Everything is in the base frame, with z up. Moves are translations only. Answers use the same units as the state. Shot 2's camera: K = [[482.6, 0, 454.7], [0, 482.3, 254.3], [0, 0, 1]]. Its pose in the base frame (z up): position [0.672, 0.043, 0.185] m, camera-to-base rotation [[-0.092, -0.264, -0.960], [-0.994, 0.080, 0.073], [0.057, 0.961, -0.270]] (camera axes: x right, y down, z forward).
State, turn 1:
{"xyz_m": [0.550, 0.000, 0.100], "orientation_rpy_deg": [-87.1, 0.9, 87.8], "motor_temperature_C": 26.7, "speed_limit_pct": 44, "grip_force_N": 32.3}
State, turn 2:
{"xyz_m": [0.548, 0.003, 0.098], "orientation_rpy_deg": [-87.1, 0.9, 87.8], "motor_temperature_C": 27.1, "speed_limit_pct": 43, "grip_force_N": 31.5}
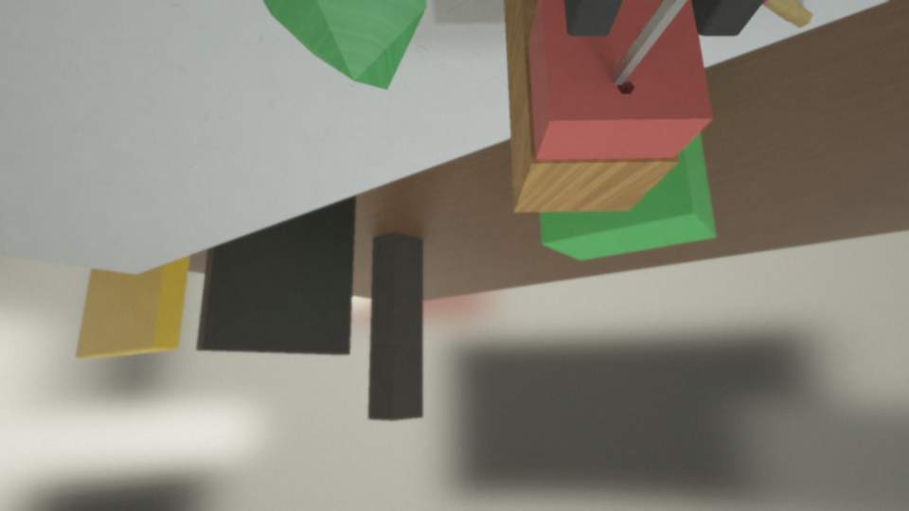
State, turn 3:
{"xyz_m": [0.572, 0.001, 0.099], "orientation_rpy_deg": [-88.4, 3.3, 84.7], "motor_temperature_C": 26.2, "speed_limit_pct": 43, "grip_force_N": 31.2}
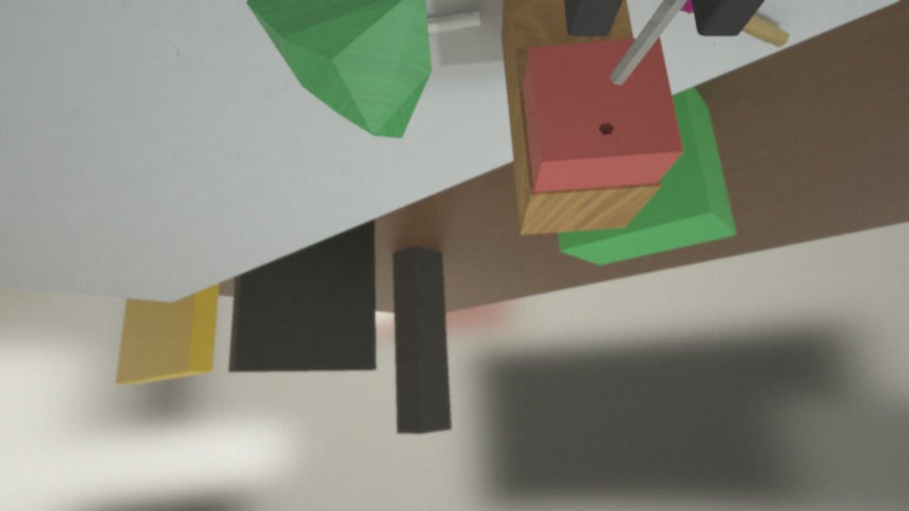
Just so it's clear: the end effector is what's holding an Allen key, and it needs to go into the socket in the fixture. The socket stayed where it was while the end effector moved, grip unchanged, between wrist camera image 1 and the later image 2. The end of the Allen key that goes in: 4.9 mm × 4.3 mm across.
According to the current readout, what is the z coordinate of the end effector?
0.099
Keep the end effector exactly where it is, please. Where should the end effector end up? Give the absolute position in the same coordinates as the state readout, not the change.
[0.572, 0.001, 0.099]
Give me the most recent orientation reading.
[-88.4, 3.3, 84.7]
